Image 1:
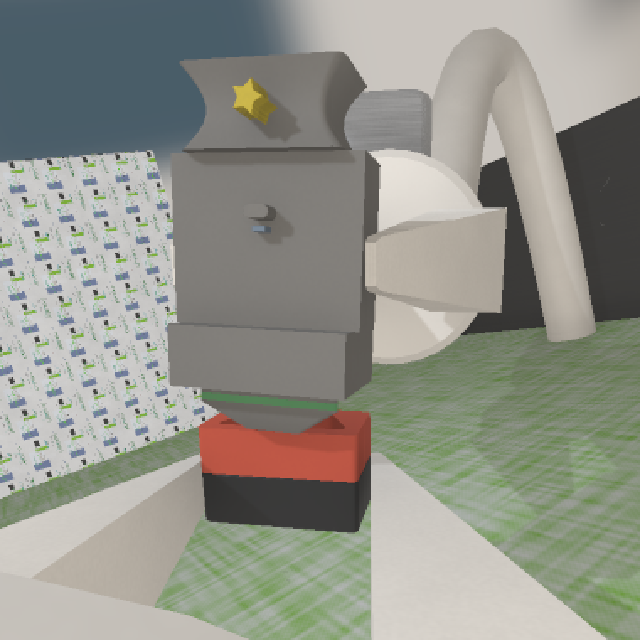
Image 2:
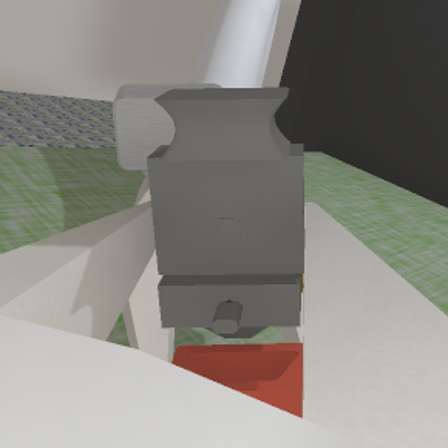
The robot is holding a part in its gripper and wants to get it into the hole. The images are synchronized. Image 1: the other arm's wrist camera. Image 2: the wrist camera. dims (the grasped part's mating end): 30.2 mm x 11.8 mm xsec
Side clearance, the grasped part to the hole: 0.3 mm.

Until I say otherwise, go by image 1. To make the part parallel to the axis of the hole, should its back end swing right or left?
left
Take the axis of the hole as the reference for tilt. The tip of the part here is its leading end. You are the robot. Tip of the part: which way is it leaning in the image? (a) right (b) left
b
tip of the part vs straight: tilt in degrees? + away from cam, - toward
-2°
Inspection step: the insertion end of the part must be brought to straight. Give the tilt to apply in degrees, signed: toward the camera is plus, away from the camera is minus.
-2°
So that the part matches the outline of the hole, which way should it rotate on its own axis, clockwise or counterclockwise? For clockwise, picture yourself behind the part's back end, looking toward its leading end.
counterclockwise
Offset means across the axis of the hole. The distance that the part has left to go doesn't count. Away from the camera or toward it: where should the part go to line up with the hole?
Away from it
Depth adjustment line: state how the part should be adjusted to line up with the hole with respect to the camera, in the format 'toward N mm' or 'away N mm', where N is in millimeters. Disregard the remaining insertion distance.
away 12.4 mm
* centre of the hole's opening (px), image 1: (287, 419)
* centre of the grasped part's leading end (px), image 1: (276, 428)
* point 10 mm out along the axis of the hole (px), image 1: (285, 379)
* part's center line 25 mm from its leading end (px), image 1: (276, 313)
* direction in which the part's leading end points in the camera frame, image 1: [-0.04, 0.98, 0.21]
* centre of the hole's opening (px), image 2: (241, 365)
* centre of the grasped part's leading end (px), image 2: (238, 333)
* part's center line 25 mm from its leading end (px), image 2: (234, 255)
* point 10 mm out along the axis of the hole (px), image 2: (241, 332)
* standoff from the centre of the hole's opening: 1.7 mm
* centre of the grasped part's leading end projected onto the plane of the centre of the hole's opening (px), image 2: (238, 338)
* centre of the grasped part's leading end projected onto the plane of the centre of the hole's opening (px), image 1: (277, 435)
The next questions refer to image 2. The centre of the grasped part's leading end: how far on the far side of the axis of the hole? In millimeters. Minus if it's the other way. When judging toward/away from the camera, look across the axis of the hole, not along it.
12.7
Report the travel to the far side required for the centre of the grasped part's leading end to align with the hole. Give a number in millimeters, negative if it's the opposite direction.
-12.7
